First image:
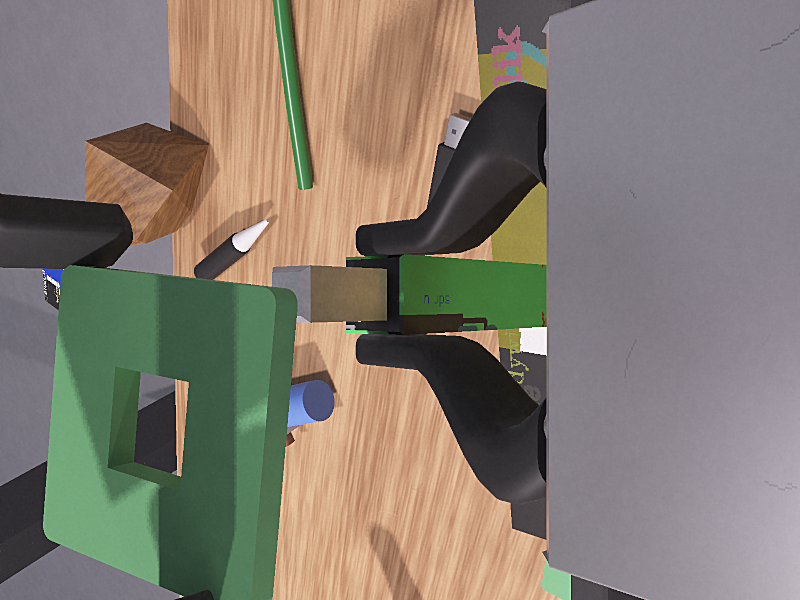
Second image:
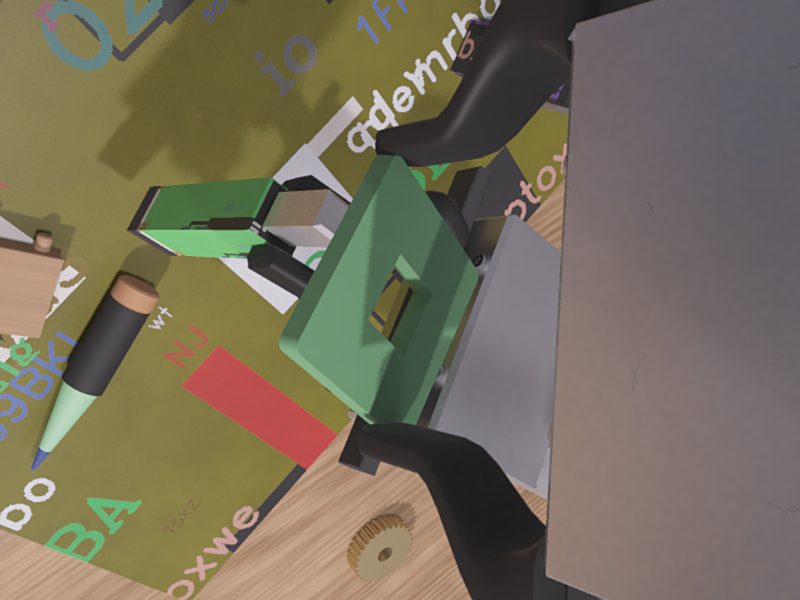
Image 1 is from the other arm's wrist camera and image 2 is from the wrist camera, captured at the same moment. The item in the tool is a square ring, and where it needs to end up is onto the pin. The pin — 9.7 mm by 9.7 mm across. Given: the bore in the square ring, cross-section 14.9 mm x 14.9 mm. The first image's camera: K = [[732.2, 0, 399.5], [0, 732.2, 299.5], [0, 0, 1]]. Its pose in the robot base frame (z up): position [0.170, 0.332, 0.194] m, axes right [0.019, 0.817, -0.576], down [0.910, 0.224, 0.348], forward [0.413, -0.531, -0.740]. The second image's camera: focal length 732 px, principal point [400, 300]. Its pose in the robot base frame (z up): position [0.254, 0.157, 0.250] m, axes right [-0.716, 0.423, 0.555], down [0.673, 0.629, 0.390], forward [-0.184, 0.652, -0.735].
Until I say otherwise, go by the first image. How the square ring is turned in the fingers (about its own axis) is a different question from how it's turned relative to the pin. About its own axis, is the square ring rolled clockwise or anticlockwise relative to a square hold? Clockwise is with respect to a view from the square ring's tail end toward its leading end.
Clockwise
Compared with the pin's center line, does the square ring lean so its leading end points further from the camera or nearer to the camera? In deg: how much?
Further, 10°
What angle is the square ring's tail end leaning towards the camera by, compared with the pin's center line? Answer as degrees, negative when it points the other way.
10
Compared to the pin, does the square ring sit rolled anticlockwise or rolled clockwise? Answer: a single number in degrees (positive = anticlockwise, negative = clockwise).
-5
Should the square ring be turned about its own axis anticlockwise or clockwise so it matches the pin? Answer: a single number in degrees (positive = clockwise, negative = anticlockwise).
-5
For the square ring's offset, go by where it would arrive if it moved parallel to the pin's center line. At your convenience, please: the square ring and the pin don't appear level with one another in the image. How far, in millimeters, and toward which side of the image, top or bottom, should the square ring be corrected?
Toward the top, 19 mm
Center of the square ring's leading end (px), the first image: [172, 422]
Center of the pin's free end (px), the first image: [286, 294]
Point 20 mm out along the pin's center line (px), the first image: [185, 293]
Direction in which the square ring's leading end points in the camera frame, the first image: [0.50, 0.01, 0.86]
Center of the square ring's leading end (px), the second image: [383, 303]
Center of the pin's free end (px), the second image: [338, 218]
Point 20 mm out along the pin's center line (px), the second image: [400, 217]
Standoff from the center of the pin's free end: 23 mm
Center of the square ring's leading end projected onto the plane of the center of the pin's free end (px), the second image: [311, 295]
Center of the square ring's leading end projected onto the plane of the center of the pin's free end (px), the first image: [293, 404]
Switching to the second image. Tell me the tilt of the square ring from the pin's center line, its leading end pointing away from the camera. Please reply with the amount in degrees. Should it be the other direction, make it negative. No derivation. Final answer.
-9
